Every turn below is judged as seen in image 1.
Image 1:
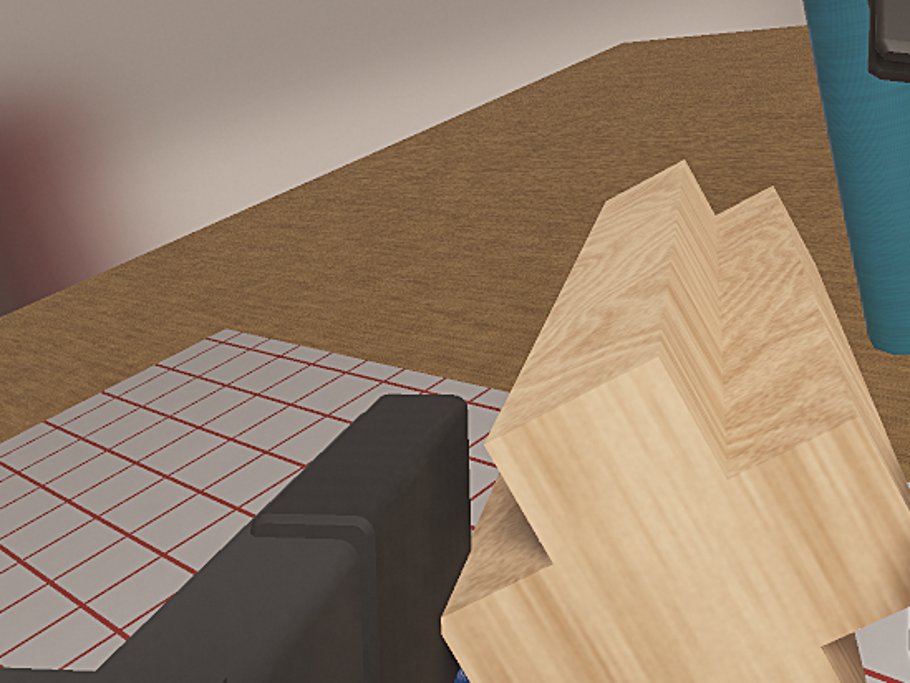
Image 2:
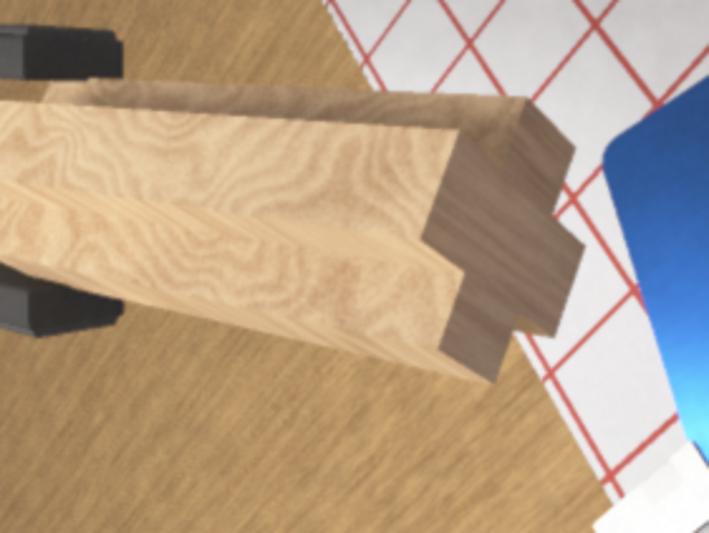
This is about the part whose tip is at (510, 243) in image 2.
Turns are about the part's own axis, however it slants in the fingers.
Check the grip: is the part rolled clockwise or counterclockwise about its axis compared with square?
counterclockwise
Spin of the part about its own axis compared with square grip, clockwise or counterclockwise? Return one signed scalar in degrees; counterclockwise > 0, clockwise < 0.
28
